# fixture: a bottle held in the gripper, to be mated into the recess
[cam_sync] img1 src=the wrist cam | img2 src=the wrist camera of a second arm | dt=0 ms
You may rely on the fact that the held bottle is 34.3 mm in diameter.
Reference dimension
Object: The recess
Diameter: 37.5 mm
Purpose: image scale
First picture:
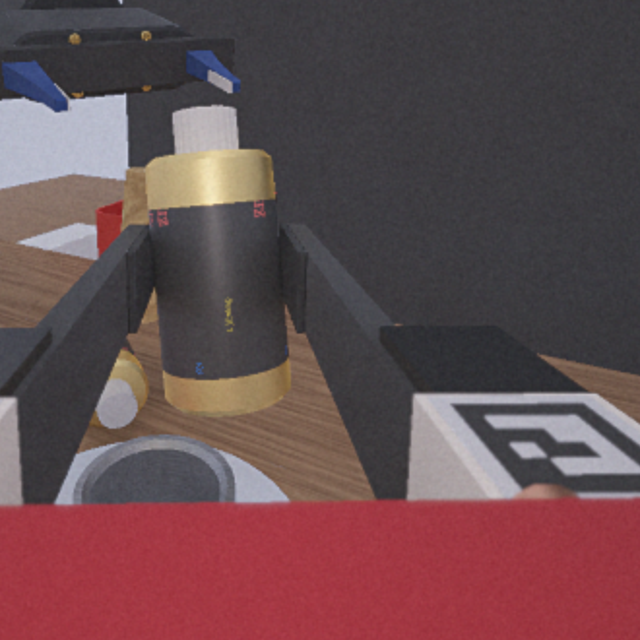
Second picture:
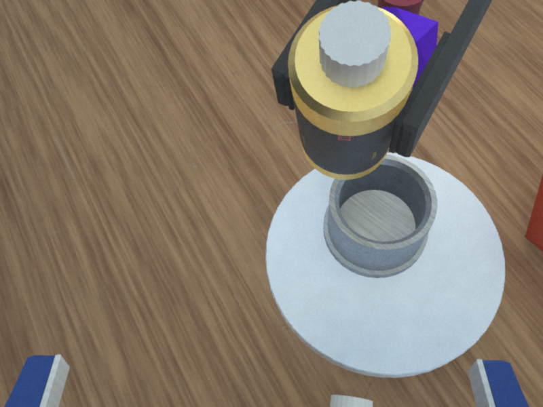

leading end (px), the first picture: (228, 394)
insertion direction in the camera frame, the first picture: [-0.01, 0.97, 0.24]
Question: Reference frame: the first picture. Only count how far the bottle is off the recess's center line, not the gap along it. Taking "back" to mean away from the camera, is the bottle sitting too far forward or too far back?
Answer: too far forward
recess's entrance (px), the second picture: (382, 199)
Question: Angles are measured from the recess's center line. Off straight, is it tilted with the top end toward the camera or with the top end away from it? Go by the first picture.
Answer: Top away
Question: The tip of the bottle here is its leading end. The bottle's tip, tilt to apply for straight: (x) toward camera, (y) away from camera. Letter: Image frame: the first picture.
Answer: y
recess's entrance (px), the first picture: (155, 485)
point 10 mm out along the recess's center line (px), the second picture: (385, 188)
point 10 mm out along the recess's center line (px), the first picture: (154, 455)
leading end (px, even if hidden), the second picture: (345, 138)
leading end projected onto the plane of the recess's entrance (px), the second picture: (341, 176)
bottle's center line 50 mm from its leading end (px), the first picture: (212, 211)
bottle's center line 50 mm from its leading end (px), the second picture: (350, 82)
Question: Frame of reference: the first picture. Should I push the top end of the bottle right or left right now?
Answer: Right
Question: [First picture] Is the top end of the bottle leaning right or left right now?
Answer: Left
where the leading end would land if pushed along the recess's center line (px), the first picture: (228, 489)
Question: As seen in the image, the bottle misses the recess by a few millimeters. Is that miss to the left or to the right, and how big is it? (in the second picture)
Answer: To the left, 19.5 mm
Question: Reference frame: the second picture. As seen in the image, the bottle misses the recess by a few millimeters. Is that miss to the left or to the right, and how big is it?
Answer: To the left, 19.5 mm
